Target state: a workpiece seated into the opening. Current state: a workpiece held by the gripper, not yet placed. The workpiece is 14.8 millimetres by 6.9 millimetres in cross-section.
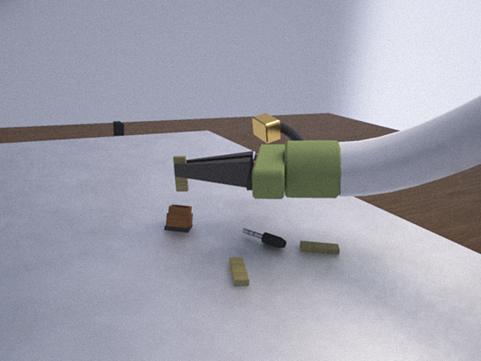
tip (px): (182, 190)
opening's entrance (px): (180, 206)
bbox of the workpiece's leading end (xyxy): [175, 189, 188, 191]
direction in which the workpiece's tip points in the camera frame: [0.03, 0.94, 0.33]
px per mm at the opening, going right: 0.8
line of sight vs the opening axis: 80°
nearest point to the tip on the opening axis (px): (181, 190)
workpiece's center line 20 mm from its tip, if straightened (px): (183, 174)
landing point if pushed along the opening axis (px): (181, 206)

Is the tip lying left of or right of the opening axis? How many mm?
1.1 mm right

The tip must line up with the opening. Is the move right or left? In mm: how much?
1.1 mm left

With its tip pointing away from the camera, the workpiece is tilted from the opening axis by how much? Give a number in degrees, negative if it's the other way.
12

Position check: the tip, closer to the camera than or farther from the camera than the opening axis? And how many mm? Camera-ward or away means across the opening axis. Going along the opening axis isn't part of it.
Hard to tell from this view: probably between 11.0 mm closer and 18.0 mm farther. A closer look or another angle would help.

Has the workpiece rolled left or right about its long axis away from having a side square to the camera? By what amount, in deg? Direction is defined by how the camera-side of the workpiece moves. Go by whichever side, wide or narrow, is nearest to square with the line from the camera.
Unclear from this view: probably between 39° left and 0°. I'd look again from closer, or from another side.

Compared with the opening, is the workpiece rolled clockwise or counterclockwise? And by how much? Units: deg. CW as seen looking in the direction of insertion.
Hard to tell from this view: somewhere between 31° clockwise and 8° counterclockwise. I'd look again from closer, or from another side.

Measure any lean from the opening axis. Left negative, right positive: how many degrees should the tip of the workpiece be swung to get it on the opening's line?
-8°
